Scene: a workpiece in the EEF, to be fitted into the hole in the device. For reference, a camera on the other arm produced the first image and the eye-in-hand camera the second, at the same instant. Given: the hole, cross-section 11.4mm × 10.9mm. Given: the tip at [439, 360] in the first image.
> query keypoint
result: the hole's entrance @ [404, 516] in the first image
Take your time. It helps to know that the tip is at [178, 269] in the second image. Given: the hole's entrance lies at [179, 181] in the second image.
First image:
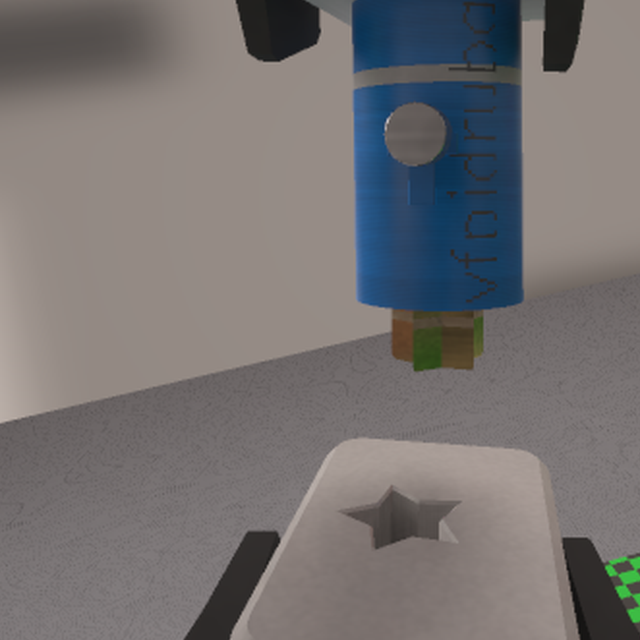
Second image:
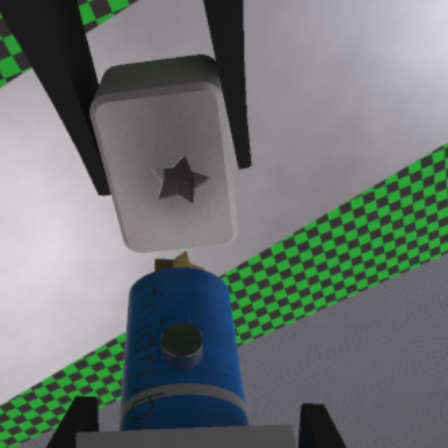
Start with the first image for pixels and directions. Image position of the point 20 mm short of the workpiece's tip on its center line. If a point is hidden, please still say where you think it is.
[437, 179]

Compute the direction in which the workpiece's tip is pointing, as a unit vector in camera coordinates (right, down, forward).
[0.01, 1.00, 0.03]

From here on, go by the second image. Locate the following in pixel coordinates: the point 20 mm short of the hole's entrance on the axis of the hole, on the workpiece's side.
[176, 247]

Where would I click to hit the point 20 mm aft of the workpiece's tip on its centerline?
[181, 356]

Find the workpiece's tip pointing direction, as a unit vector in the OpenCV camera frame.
[-0.04, -0.54, 0.84]

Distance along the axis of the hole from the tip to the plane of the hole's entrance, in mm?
11.1 mm

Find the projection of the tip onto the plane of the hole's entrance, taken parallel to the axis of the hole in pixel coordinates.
[179, 233]

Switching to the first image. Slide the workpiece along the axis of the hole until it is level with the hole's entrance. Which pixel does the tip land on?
[435, 458]

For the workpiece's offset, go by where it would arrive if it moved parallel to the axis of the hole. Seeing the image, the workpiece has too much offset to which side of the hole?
The right

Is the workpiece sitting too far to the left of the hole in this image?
No

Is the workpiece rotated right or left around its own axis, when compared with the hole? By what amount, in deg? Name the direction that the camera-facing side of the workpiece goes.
8° left

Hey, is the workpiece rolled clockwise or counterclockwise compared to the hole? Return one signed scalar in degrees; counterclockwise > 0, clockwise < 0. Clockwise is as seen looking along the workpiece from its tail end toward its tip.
-8

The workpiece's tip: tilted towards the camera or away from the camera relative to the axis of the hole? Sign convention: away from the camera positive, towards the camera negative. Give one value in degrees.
-2

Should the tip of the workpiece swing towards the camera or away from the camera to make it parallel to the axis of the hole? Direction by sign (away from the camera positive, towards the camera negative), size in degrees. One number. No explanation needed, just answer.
2

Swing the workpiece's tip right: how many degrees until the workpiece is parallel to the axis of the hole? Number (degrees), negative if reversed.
-3

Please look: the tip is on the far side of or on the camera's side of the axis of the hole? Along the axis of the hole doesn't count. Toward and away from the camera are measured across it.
Far side
